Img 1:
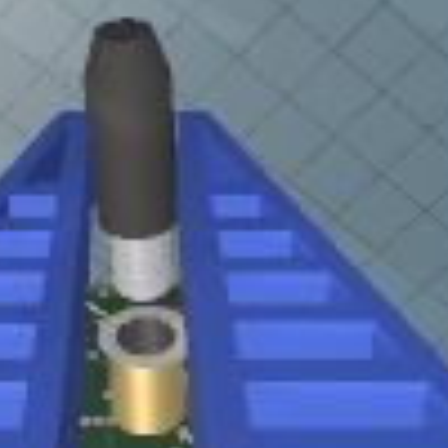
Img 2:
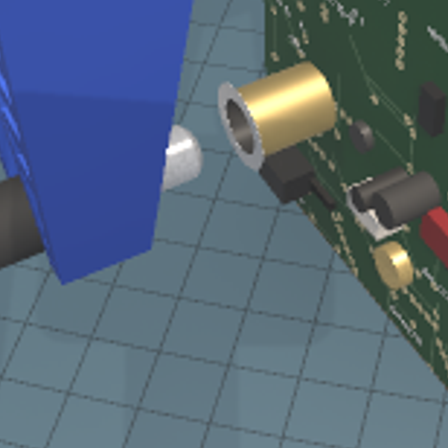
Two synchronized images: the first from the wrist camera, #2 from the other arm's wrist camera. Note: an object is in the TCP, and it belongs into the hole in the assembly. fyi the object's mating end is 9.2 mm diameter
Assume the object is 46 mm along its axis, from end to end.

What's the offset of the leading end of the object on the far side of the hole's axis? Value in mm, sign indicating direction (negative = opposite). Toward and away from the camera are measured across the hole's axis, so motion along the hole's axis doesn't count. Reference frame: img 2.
0.4
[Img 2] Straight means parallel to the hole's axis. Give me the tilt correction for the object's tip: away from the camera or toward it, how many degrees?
Toward the camera, 3°
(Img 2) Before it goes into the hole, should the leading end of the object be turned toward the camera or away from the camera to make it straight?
toward
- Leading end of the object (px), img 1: [143, 288]
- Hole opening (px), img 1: [145, 336]
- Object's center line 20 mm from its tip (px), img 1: [135, 182]
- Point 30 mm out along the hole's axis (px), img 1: [140, 176]
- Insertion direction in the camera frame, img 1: [0.04, 0.93, 0.36]
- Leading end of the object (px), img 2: [193, 148]
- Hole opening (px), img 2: [240, 126]
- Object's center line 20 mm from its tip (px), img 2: [84, 192]
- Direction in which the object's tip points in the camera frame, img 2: [0.86, -0.30, 0.42]
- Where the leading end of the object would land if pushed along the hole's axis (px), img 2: [240, 129]
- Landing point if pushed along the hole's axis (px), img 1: [145, 333]
